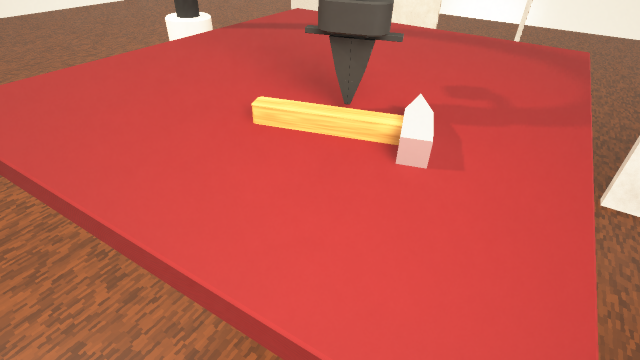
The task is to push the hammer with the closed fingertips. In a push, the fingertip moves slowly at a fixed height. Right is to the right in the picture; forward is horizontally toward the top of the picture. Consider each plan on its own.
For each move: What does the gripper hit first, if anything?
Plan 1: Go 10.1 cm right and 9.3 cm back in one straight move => The hammer
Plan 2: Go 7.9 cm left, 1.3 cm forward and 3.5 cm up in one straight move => Nothing
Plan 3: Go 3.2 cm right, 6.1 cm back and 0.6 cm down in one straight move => The hammer
